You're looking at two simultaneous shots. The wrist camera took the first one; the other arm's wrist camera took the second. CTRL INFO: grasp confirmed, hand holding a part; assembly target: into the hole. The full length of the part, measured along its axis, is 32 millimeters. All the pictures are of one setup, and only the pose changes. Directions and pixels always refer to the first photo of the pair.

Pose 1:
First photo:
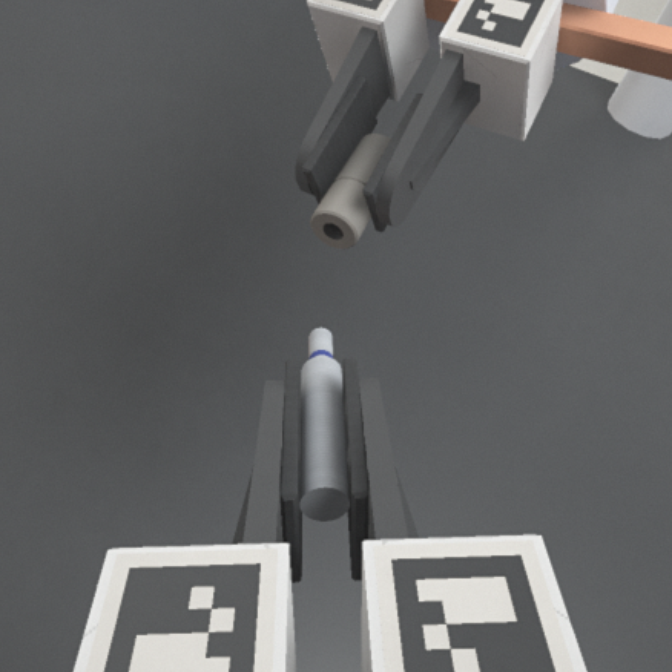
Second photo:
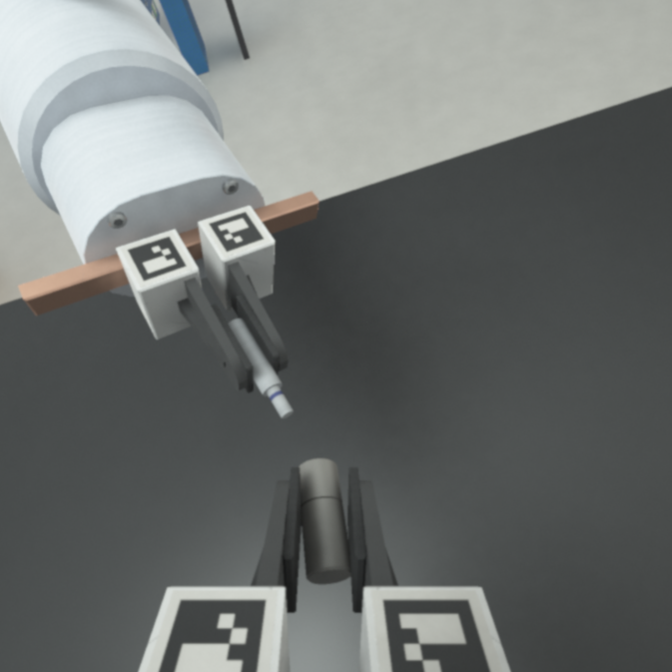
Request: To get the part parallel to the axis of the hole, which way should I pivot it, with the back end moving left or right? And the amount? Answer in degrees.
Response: 18° left

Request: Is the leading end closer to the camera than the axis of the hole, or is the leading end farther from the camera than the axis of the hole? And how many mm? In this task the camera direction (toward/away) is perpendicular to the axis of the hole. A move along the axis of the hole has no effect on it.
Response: 1.6 mm farther

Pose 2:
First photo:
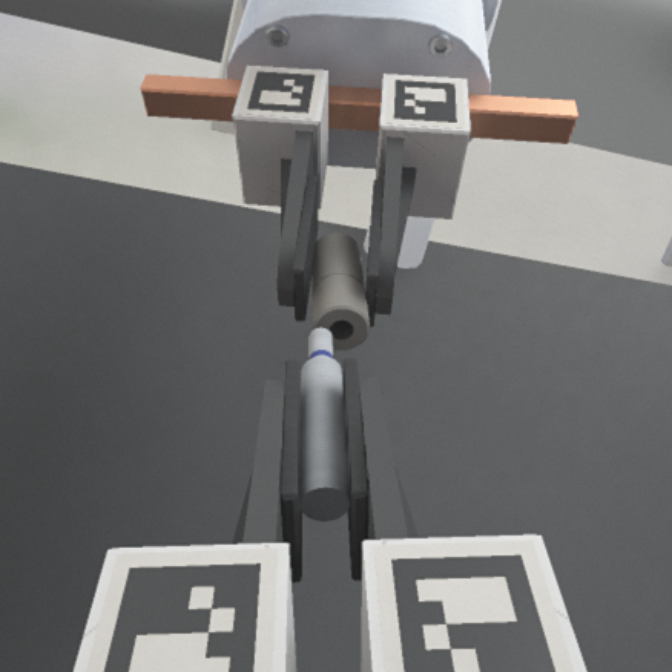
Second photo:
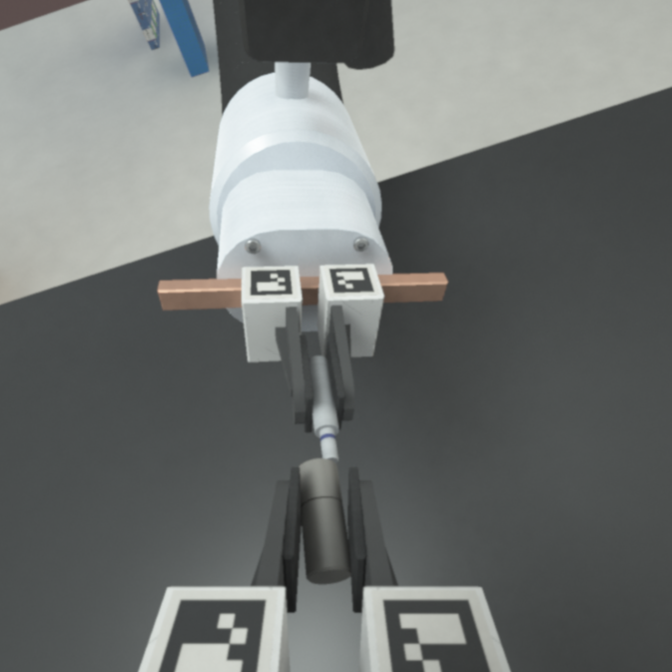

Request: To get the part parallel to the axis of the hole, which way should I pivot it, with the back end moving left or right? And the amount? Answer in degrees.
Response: 0°

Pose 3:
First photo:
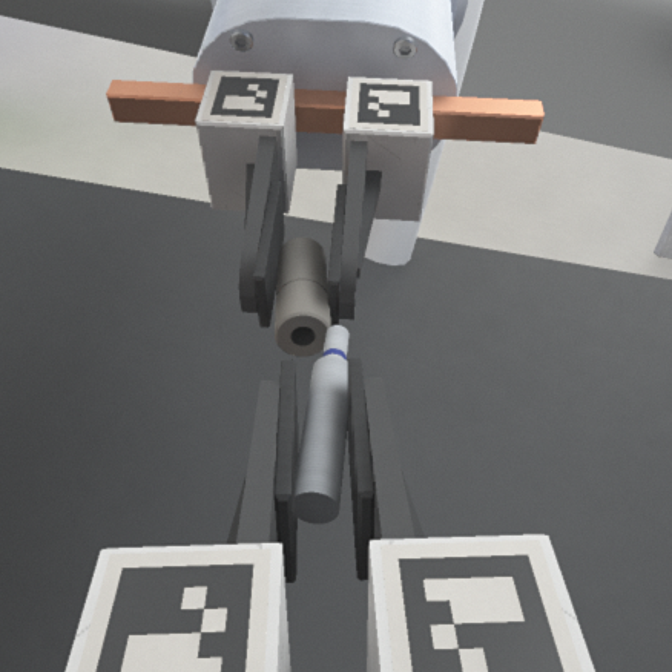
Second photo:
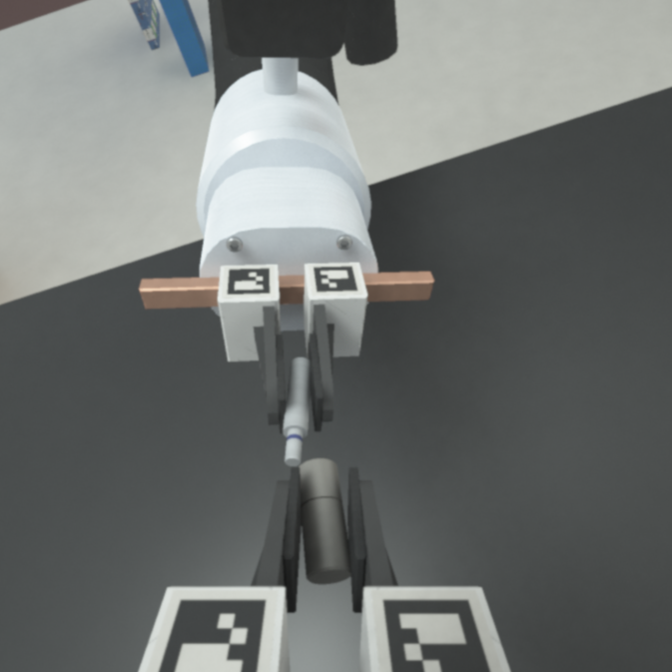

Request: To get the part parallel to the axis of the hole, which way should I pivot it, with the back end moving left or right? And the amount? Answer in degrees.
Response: 8° right

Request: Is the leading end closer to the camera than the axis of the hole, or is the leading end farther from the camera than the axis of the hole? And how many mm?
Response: 1.2 mm closer

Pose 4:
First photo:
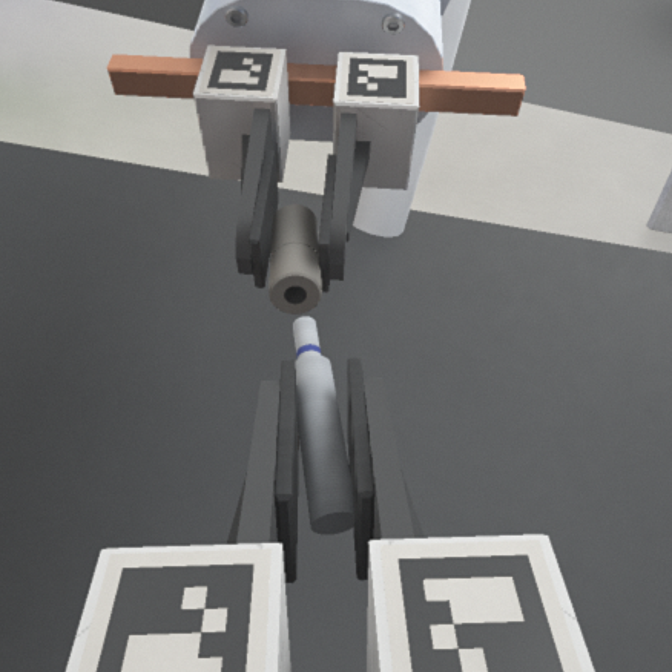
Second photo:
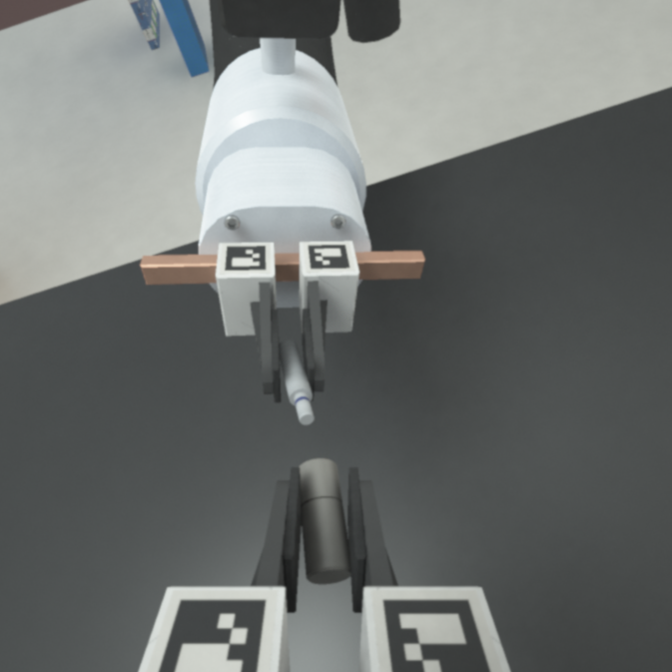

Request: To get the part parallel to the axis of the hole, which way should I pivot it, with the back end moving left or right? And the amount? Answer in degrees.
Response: 6° left

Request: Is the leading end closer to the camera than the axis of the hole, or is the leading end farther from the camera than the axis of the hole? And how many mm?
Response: 3.3 mm closer
